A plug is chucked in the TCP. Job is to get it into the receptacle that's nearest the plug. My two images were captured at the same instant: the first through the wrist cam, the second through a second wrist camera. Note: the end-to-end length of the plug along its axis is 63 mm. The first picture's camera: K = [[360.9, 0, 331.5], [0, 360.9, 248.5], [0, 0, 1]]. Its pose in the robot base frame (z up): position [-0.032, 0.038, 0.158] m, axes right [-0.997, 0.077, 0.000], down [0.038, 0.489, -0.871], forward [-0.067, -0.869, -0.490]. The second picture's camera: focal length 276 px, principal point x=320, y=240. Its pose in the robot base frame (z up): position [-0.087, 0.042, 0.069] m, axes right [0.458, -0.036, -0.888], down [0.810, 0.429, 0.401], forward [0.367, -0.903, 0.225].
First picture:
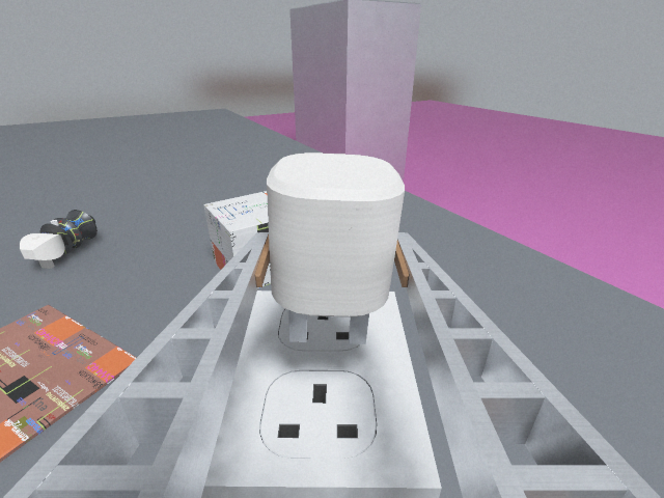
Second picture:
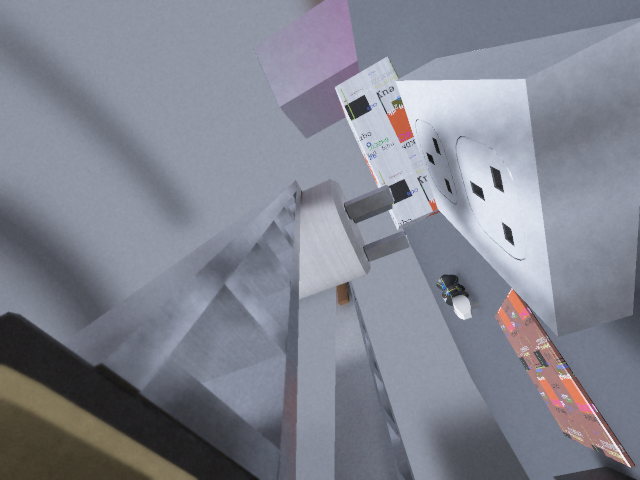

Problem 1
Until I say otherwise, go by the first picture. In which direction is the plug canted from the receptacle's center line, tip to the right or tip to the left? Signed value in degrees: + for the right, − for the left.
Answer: -2.6
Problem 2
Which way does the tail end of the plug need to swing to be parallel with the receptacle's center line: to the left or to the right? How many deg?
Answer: left, 2.6°
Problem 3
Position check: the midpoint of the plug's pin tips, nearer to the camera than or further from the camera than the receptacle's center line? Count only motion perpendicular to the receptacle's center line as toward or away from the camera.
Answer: further
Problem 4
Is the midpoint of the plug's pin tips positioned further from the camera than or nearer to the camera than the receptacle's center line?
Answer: further
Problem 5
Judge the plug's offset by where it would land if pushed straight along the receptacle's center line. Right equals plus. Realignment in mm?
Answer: -4 mm
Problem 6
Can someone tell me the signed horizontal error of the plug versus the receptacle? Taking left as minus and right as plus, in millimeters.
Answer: +4 mm
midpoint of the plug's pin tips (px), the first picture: x=327, y=323
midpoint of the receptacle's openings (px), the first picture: x=319, y=409
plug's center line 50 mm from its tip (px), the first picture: x=334, y=207
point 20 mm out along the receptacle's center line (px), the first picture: x=318, y=373
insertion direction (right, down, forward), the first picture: [0.00, 0.87, 0.49]
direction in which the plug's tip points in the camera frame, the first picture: [-0.05, 0.87, 0.49]
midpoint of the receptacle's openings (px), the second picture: x=487, y=197
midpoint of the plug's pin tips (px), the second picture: x=394, y=207
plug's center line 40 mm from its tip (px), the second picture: x=310, y=241
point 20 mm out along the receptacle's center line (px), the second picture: x=433, y=220
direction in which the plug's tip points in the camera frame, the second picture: [0.91, -0.36, -0.21]
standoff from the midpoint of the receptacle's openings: 30 mm
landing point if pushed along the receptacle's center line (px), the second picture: x=464, y=175
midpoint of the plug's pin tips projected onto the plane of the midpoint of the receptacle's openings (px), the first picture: x=328, y=376
